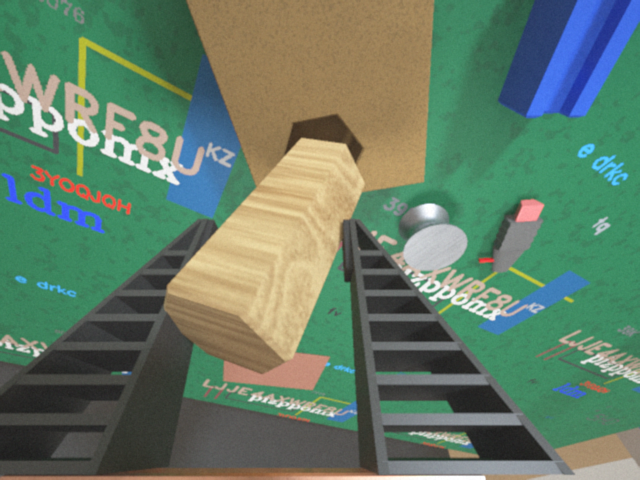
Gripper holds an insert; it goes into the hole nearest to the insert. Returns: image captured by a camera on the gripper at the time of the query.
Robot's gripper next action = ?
Swing the insert's rear end 19° right and 4° to the near side, pivoting on its tip. Turn it 11° counterclockwise, as seen from its rear end. Move the insert 0.9 mm left and 4.9 mm to the near side. Then slide it straight in.
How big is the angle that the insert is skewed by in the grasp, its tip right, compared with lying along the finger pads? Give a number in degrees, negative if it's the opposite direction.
+19
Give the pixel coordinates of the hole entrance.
(321, 156)
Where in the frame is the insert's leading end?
(324, 175)
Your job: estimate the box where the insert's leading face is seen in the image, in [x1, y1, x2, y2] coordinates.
[289, 140, 360, 205]
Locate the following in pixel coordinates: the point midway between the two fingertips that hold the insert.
(280, 227)
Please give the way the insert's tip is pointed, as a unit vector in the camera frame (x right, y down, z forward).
[0.32, -0.66, 0.68]
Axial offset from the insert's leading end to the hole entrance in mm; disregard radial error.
8.8 mm
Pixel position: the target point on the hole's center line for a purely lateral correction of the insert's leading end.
(321, 164)
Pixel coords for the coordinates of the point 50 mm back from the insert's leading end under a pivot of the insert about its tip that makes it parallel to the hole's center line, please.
(325, 252)
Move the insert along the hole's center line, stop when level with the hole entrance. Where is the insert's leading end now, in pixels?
(323, 166)
